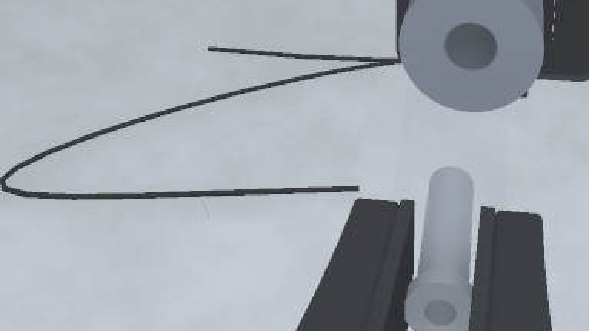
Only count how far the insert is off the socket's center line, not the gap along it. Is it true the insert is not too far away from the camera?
No
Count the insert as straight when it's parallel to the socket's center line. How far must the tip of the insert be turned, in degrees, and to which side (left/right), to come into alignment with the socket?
2 degrees, right
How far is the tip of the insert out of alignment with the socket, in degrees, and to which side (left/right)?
2 degrees, left
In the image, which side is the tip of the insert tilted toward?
Left
